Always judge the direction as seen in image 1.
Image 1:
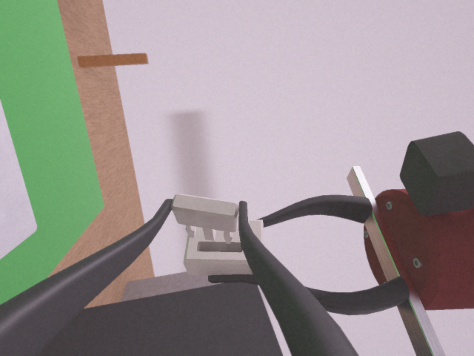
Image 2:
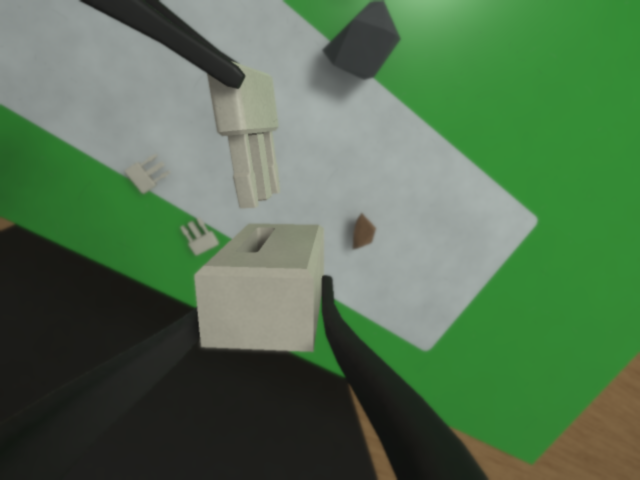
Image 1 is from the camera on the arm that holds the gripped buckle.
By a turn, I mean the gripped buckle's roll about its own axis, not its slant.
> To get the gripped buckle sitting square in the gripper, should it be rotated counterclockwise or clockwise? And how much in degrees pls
8° counterclockwise
